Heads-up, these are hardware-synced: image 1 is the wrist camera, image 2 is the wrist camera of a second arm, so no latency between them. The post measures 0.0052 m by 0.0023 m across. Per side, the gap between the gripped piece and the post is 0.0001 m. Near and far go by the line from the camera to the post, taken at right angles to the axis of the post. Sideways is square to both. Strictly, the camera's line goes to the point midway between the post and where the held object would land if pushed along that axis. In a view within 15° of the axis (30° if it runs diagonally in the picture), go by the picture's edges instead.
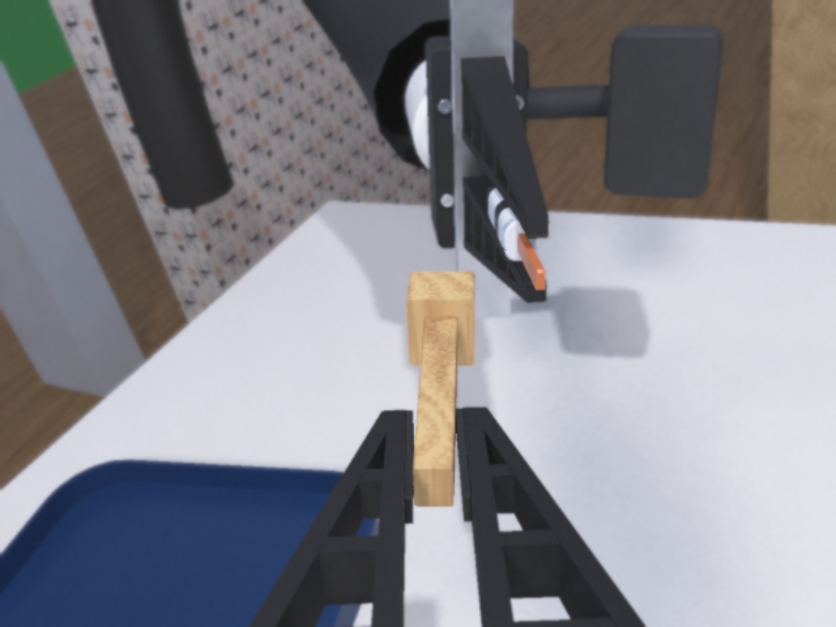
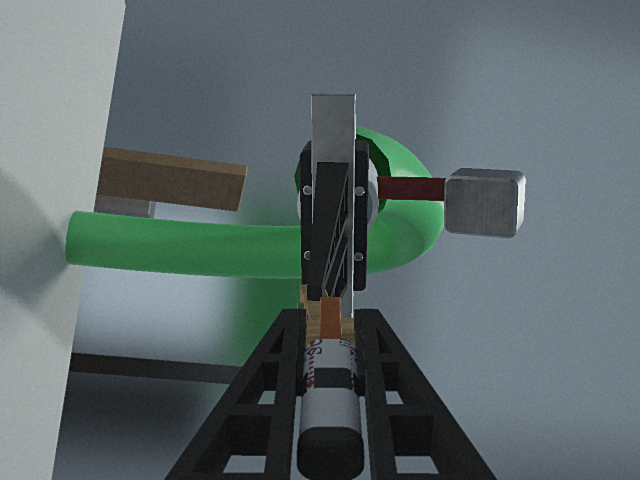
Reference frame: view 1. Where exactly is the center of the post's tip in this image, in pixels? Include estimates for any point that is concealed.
(541, 280)
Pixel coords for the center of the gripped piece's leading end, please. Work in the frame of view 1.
(443, 303)
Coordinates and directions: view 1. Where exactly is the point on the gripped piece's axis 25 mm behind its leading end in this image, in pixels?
(439, 374)
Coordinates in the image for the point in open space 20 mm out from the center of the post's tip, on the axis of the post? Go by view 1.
(560, 318)
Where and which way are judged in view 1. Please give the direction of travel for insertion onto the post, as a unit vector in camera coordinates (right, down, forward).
[-0.07, -0.43, 0.90]
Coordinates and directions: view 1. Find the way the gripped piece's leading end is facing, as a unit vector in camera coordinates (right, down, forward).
[0.05, -0.56, 0.83]
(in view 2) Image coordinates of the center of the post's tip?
(330, 300)
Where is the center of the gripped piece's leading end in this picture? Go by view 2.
(334, 356)
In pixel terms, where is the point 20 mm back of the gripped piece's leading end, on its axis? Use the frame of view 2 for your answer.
(324, 329)
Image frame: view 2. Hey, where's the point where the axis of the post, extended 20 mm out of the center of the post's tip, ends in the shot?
(330, 267)
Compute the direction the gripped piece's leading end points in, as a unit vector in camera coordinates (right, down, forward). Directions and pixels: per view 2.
[0.13, 0.25, -0.96]
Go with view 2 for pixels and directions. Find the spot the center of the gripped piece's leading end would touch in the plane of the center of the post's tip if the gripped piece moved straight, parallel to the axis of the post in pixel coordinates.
(334, 378)
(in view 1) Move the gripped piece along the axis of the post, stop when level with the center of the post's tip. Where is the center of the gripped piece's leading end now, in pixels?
(438, 283)
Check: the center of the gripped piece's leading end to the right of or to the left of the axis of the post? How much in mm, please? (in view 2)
0.9 mm right
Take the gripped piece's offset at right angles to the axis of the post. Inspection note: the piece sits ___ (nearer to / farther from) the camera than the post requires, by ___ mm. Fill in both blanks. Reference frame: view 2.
Farther from, 24.0 mm
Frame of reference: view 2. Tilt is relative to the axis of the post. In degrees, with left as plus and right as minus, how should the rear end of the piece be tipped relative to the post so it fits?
-8°
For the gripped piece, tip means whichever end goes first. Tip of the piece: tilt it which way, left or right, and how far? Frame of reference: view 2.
8° to the left
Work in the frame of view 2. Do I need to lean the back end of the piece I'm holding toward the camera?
Yes.
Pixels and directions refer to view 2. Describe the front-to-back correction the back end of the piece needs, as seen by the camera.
Leaning toward the camera
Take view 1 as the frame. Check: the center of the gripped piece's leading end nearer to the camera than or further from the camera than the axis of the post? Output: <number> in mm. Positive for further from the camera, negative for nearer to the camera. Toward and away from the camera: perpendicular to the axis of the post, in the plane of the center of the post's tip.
-8.4
